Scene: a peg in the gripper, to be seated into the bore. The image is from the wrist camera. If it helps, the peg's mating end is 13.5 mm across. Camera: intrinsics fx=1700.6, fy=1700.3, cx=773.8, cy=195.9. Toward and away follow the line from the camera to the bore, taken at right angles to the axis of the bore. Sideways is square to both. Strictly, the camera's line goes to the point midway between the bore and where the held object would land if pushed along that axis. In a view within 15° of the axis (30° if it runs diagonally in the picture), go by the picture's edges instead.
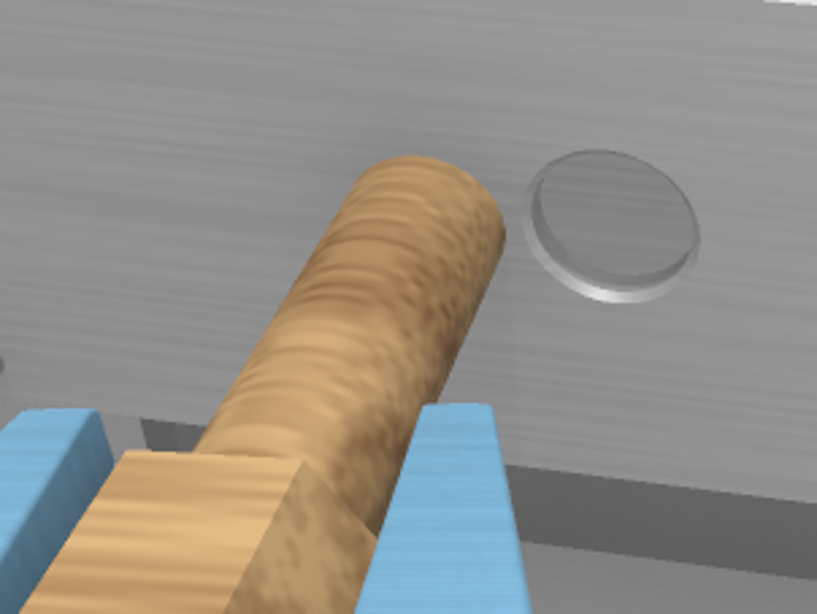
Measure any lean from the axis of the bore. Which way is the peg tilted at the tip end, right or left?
Left
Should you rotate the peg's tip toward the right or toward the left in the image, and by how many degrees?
Toward the right, 3°
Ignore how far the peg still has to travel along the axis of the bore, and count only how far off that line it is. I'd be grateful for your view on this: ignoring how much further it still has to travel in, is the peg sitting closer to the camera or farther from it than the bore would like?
farther
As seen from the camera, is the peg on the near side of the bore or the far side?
far
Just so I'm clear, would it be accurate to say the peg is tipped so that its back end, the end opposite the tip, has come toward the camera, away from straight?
Yes
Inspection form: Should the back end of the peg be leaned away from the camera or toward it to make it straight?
The back end should be leaned 2° away from the camera.
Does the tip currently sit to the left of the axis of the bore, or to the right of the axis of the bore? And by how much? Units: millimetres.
Left, 13 mm
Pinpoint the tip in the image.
[426, 225]
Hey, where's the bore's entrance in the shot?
[610, 228]
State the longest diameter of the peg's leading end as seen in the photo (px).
164 px
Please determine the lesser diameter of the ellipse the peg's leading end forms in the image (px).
127 px
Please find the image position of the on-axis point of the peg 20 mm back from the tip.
[347, 375]
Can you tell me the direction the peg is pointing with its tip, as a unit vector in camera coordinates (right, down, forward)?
[0.12, -0.54, 0.84]
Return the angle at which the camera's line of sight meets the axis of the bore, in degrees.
37°
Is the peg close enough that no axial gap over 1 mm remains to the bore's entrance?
Yes
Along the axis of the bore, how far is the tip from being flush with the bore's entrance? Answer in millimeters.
1 mm
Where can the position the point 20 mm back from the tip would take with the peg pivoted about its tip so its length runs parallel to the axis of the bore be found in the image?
[333, 374]
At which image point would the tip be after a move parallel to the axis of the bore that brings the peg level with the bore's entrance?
[428, 221]
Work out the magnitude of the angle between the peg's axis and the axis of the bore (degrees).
3°
